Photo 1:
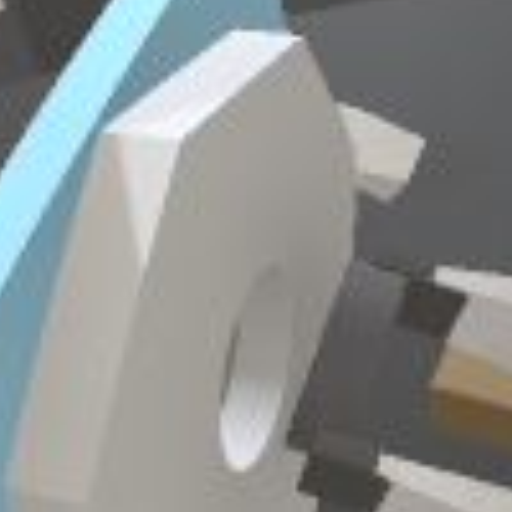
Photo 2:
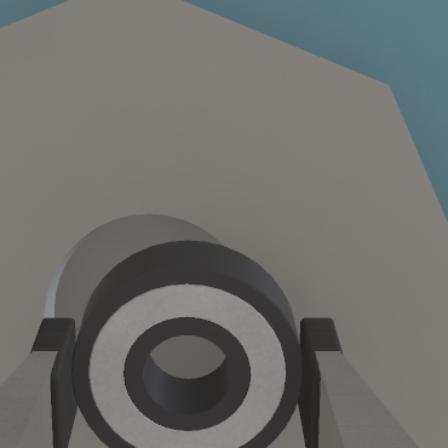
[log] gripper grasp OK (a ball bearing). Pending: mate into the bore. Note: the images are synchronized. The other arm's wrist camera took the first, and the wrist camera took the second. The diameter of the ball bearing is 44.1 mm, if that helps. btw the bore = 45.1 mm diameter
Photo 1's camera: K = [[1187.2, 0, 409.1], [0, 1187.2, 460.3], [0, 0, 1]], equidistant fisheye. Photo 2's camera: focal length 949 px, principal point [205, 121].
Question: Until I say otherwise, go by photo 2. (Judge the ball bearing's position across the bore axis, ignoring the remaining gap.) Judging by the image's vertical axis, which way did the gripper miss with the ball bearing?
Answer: Down
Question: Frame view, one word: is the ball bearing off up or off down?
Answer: down
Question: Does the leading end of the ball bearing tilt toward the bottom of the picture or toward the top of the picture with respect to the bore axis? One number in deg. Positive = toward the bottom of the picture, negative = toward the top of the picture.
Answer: -18
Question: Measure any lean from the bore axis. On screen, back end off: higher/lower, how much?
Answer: Lower, 18°
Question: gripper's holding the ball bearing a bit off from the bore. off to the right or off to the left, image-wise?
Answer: to the right
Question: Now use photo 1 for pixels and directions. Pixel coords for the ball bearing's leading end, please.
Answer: [315, 352]
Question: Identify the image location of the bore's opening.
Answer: [258, 368]
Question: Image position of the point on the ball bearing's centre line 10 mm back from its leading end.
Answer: [357, 367]
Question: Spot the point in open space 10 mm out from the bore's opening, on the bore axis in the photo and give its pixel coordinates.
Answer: [302, 376]
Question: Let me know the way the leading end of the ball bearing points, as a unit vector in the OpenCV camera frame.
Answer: [-0.94, -0.33, -0.11]
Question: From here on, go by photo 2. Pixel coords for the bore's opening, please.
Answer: [148, 319]
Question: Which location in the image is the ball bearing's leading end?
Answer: [188, 341]
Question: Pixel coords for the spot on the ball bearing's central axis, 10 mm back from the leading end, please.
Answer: [187, 366]
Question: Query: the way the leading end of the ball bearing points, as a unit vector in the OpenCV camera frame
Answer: [0.00, -0.25, 0.97]
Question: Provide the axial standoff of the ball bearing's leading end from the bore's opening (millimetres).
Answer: 10
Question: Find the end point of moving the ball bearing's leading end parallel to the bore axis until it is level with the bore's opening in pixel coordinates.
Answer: [189, 333]
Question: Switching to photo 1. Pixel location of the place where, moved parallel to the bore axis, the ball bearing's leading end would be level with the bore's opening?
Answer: [273, 344]
